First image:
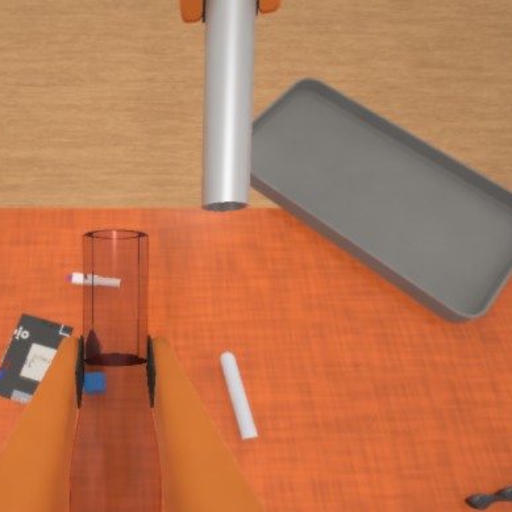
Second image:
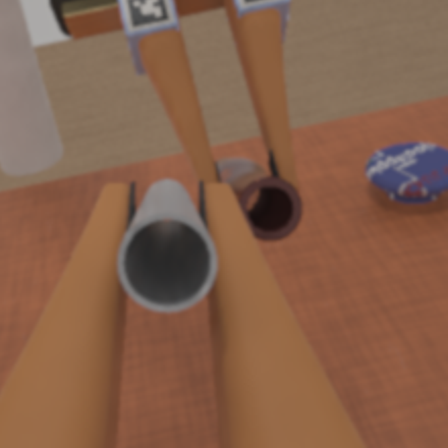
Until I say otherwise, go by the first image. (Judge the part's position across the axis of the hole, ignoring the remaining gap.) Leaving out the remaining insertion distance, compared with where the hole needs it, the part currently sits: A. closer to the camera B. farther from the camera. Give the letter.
A
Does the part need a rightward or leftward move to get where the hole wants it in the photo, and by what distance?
Leftward, 25.2 mm
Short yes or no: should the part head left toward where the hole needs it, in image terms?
Yes
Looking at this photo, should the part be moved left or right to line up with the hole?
It should be moved left.
